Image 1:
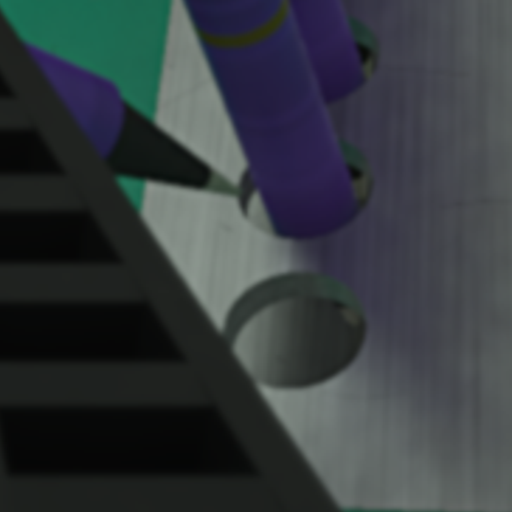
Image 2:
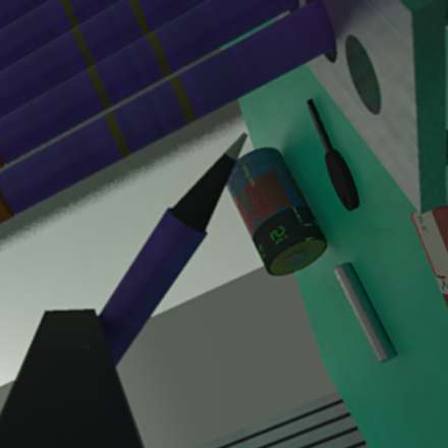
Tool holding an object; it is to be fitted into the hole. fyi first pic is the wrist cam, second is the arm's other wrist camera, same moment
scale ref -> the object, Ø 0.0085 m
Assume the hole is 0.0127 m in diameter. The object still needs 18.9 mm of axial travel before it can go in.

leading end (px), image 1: (237, 192)
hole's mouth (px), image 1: (293, 329)
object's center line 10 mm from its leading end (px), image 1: (148, 153)
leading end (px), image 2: (246, 133)
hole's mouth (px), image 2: (362, 75)
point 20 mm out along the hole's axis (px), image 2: (240, 137)
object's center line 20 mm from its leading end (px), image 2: (177, 236)
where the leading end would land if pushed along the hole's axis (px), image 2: (361, 74)
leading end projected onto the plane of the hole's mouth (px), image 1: (290, 322)

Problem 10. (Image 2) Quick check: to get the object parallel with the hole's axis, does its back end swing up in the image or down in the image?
up

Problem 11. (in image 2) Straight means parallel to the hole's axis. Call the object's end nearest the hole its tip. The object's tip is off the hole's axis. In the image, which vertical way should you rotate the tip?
Down

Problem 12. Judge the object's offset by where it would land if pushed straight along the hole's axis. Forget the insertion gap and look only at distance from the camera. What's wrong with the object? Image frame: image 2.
Too far from the camera.

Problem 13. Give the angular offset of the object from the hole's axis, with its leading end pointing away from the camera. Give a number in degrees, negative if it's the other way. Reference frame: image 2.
-10.2

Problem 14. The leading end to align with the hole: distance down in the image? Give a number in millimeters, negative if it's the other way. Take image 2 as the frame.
0
